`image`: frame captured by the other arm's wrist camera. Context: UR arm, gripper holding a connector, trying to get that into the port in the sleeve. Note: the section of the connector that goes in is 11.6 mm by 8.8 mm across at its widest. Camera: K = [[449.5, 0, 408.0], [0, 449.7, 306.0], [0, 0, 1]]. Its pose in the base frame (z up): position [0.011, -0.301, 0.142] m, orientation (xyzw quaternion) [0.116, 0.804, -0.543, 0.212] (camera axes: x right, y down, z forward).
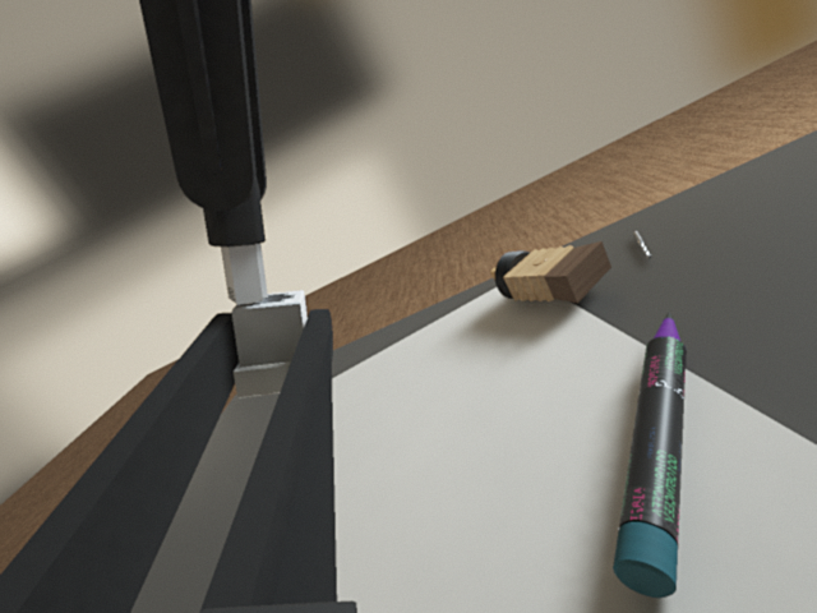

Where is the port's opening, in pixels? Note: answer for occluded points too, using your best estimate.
[270, 298]
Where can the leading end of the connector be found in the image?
[245, 300]
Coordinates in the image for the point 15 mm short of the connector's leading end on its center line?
[237, 244]
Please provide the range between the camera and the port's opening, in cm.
13.1 cm
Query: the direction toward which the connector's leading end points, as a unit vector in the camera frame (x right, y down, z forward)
[0.06, 0.97, 0.22]
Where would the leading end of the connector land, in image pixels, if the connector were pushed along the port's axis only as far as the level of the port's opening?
[245, 303]
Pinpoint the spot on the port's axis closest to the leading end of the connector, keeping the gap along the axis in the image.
[269, 295]
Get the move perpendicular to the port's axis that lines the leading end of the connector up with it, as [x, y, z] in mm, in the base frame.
[-4.4, -4.5, -2.8]
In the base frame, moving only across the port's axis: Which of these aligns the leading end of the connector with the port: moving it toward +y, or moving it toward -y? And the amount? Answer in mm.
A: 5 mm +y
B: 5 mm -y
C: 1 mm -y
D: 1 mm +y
B
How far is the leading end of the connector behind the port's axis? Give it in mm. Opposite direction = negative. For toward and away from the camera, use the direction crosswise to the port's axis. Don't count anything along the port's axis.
-2
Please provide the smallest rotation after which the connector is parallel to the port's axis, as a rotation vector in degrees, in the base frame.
[0, 0, 0]
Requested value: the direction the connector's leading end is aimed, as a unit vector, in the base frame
[0.40, 0.17, -0.90]
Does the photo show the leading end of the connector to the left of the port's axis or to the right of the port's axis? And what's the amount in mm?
6 mm left
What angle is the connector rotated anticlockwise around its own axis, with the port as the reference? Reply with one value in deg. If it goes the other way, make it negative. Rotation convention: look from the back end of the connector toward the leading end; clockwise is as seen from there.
21.5
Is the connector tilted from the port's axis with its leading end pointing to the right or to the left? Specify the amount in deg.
0.0°
